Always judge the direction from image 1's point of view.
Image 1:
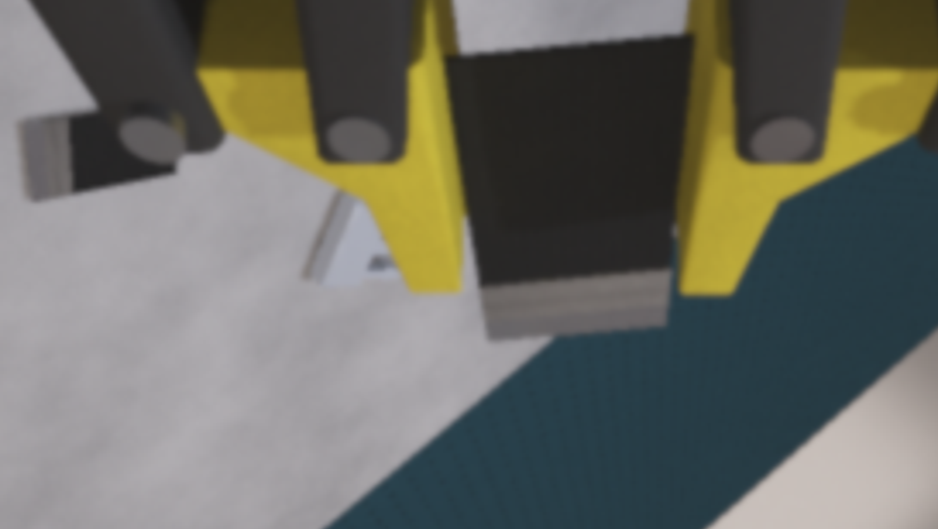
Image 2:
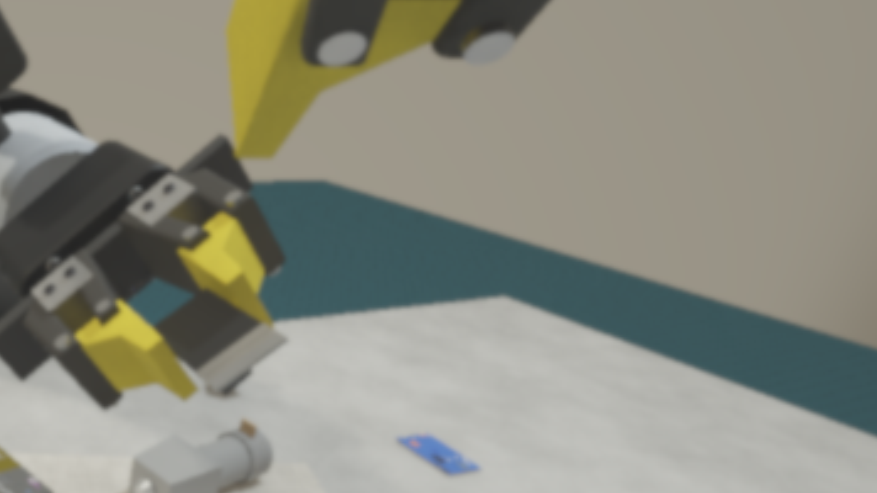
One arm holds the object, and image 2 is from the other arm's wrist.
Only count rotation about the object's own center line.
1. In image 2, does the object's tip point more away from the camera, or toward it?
toward
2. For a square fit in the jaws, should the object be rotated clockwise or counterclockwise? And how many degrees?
clockwise, 6°
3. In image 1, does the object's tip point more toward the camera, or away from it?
away
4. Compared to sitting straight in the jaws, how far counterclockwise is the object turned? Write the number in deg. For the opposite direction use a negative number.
6
